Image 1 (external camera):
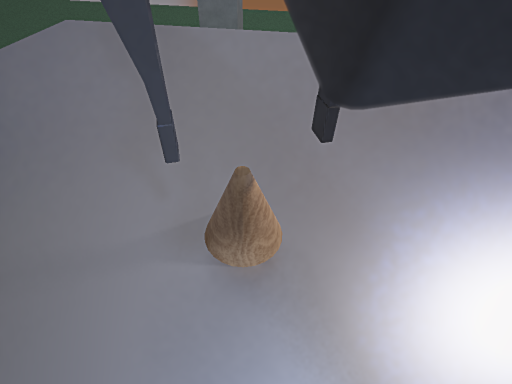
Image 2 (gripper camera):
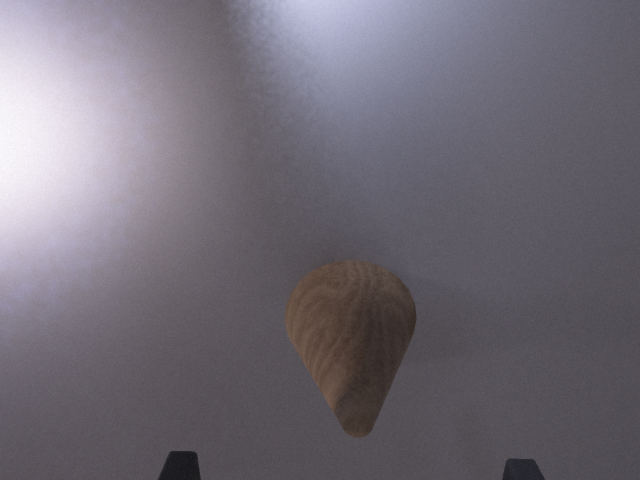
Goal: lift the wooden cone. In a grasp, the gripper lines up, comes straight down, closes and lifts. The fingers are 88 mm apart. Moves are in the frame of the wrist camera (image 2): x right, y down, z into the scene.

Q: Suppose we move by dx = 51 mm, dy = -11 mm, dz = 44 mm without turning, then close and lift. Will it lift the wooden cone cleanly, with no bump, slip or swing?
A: No.

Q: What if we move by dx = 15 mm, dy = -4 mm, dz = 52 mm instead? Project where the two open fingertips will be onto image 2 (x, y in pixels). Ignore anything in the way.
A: [271, 394] and [483, 398]

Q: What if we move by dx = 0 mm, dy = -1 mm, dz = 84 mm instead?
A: [248, 378] and [427, 382]

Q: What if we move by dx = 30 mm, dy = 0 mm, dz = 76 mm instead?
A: [309, 384] and [496, 388]

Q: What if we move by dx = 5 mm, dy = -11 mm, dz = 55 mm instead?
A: [248, 375] and [456, 379]

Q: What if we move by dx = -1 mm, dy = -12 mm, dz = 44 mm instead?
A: [230, 381] and [451, 385]
